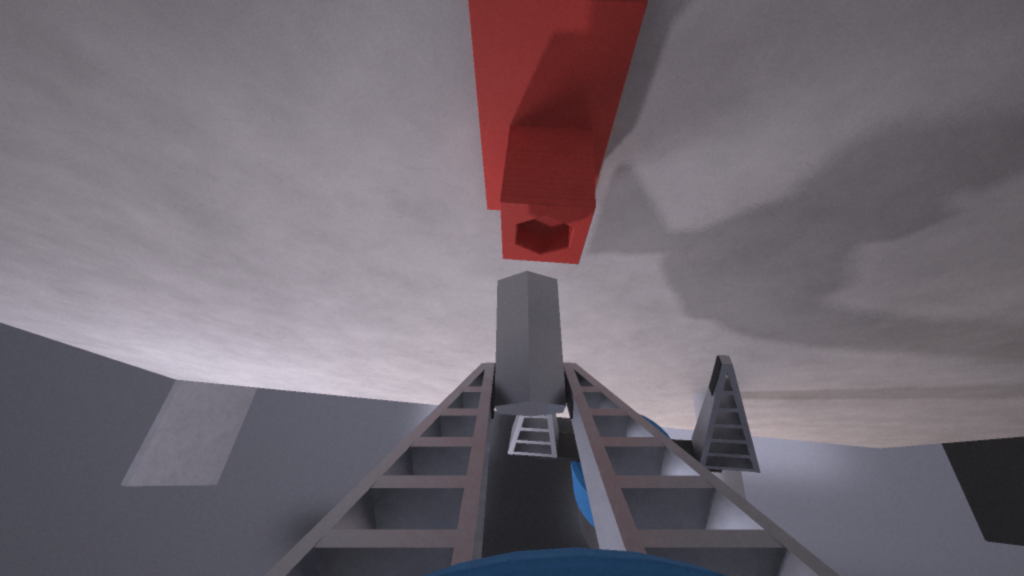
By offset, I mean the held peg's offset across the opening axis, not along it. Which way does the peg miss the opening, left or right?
left
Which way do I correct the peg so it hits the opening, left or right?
right
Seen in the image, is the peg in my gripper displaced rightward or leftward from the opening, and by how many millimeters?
Leftward, 6 mm
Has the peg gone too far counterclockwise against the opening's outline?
Yes
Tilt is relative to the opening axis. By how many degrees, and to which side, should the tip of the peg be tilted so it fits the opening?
5° to the right
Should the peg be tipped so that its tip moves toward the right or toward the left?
Its tip should move toward the right.
